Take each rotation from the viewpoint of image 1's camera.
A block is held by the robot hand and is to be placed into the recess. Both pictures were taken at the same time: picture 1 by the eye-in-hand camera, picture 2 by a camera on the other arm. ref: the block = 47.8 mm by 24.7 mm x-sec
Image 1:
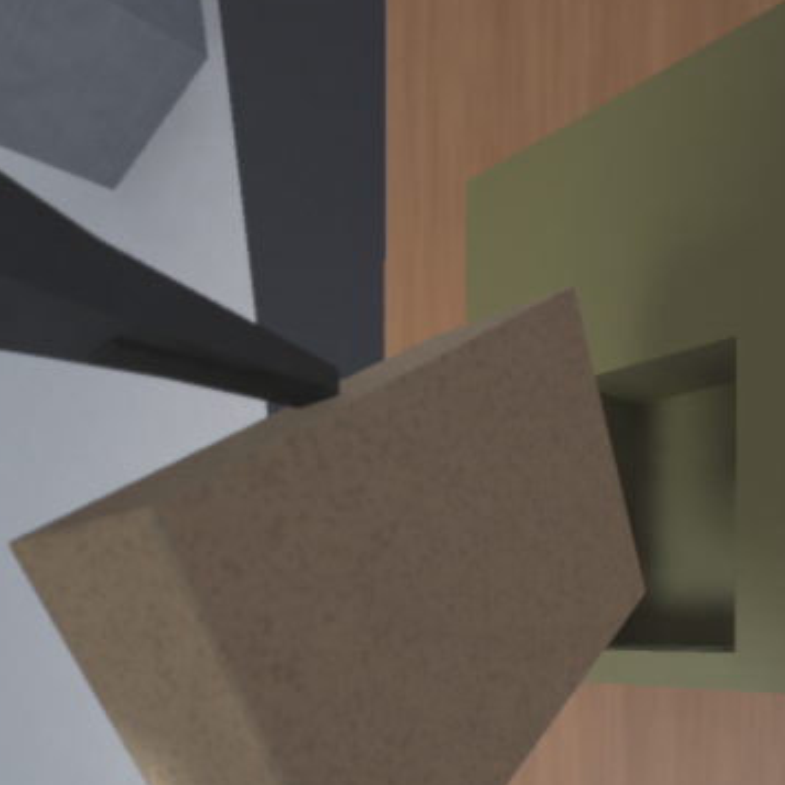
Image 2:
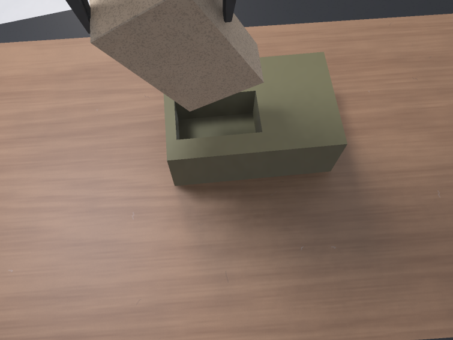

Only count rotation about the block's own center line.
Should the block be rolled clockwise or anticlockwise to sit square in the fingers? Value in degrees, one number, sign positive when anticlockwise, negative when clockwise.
-1
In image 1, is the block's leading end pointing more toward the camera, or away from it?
Away
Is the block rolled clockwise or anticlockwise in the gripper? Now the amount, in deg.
Anticlockwise, 1 degree
